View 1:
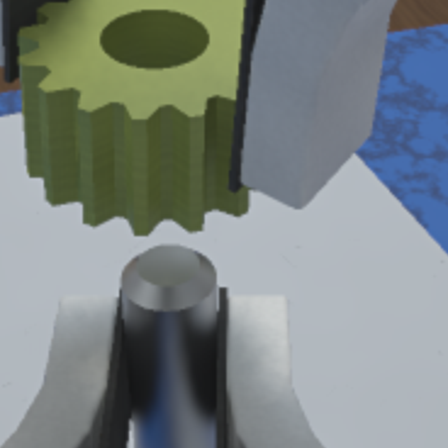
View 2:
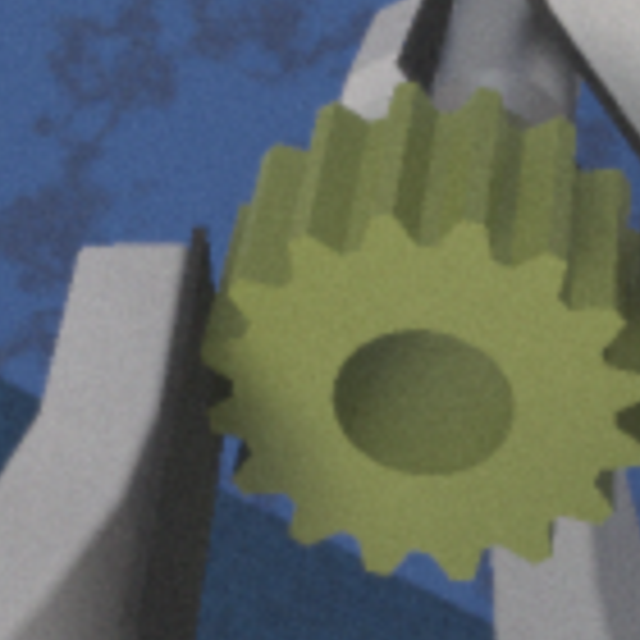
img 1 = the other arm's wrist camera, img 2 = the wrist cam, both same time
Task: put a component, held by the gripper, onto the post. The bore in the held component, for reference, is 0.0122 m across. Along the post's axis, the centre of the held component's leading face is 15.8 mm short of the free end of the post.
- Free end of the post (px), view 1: [167, 264]
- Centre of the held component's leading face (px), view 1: [155, 149]
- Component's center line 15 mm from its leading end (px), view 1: [154, 40]
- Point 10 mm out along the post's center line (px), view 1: [164, 198]
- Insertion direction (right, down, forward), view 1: [0.05, 0.88, 0.47]
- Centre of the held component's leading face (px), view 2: [443, 260]
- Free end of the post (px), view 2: [493, 148]
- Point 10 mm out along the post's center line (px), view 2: [477, 226]
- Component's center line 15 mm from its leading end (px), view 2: [423, 400]
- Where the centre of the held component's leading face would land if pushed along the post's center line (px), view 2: [472, 135]
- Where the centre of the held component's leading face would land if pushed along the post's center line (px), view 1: [162, 255]
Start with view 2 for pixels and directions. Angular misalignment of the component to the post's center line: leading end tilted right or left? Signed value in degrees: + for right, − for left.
-3
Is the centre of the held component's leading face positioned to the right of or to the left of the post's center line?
Left
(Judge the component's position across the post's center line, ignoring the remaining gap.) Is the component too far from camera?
No
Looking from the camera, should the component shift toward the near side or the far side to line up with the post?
Far side
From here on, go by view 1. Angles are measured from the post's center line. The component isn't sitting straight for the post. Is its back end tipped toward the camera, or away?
Toward
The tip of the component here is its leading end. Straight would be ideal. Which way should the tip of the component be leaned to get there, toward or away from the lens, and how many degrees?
Toward the lens, 2°
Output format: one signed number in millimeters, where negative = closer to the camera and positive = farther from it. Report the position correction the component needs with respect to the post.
-1.9
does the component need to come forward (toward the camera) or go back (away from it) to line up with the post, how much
forward, 1.9 mm
